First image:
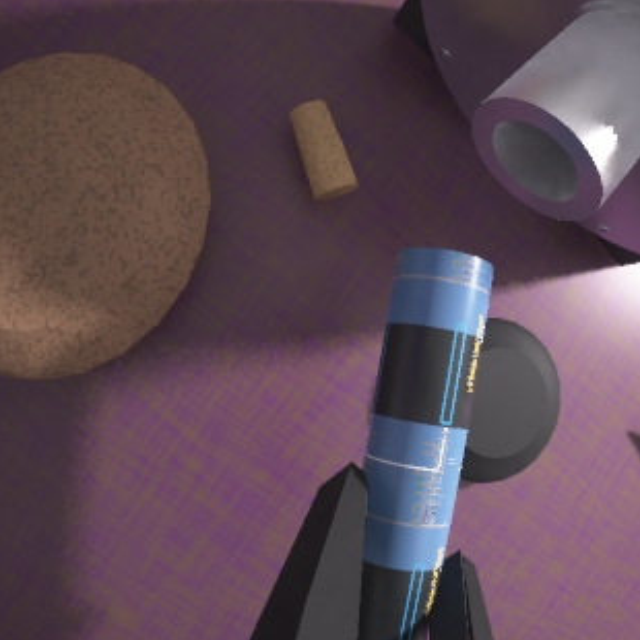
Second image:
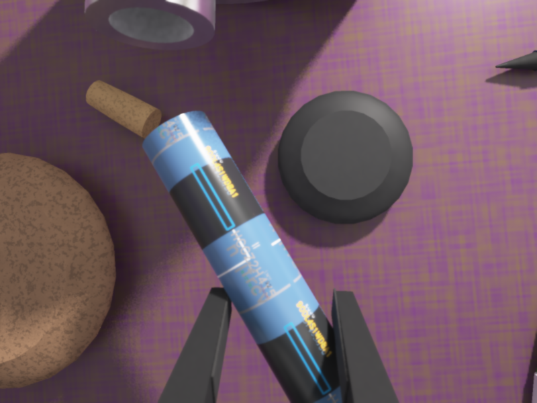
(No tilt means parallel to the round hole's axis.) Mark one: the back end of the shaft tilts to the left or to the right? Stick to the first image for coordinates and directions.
right

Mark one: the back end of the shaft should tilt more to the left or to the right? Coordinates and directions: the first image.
left

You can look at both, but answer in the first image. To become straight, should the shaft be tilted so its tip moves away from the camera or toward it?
It should be tilted so its tip moves away from the camera.

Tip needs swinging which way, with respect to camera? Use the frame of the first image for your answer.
Away from the camera.

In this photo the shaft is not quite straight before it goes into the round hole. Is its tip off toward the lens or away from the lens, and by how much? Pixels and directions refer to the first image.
Toward the lens, 6.0°

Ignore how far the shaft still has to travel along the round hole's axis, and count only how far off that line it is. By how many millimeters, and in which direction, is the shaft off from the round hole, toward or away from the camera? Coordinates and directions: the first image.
15.6 mm away from the camera

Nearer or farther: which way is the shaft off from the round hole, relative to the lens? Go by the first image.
Farther

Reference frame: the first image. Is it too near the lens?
No
